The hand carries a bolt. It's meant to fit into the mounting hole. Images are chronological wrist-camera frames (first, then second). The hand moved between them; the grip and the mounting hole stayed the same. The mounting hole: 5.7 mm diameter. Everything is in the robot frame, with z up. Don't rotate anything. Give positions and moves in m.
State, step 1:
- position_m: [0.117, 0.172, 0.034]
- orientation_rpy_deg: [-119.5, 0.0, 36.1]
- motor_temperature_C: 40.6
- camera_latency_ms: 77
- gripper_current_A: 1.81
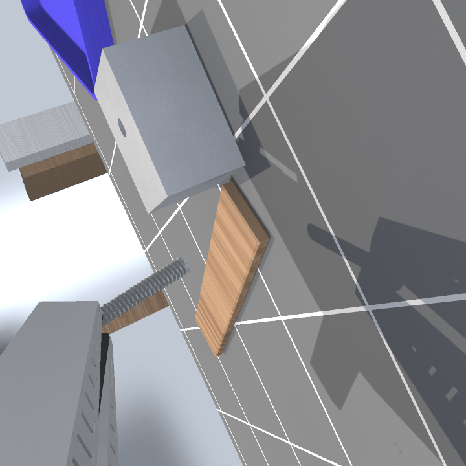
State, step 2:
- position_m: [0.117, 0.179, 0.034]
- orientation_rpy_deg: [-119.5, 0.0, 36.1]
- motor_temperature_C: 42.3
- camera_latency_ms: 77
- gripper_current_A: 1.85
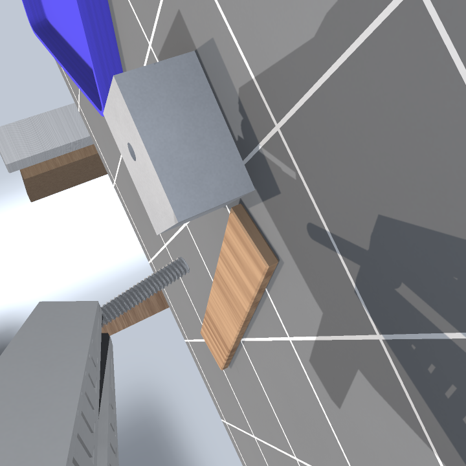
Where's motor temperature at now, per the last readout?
42.3 C
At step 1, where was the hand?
[0.117, 0.172, 0.034]
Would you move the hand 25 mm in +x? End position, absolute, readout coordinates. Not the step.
[0.142, 0.179, 0.034]
